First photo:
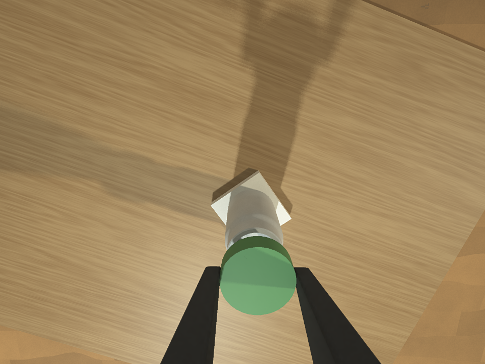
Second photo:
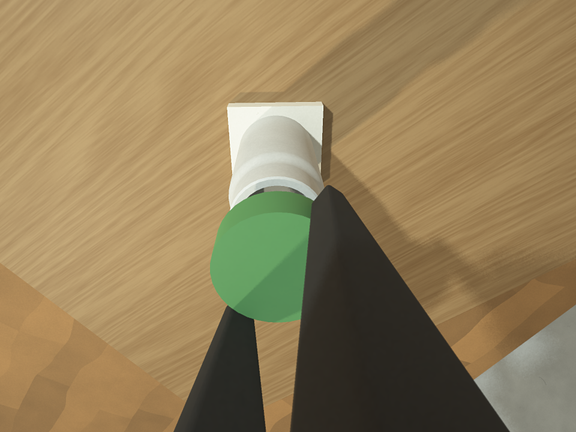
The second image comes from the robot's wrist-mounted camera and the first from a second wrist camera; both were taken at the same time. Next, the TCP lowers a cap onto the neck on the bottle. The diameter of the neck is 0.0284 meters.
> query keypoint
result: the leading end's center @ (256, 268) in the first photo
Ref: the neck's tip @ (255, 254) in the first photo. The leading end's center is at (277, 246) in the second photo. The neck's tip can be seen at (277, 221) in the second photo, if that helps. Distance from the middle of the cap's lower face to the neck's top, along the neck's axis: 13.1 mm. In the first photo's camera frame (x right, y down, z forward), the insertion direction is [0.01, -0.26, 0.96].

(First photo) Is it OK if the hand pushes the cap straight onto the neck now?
Yes. It's lined up and straight, so slide it straight on.
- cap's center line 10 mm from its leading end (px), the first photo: (257, 280)
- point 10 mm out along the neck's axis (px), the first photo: (256, 264)
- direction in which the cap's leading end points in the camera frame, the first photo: [0.01, -0.26, 0.96]
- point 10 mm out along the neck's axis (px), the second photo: (277, 240)
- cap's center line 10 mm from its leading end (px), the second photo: (278, 269)
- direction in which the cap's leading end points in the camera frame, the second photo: [-0.02, -0.48, 0.87]
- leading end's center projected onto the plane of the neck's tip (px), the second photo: (277, 221)
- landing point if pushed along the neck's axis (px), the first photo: (255, 254)
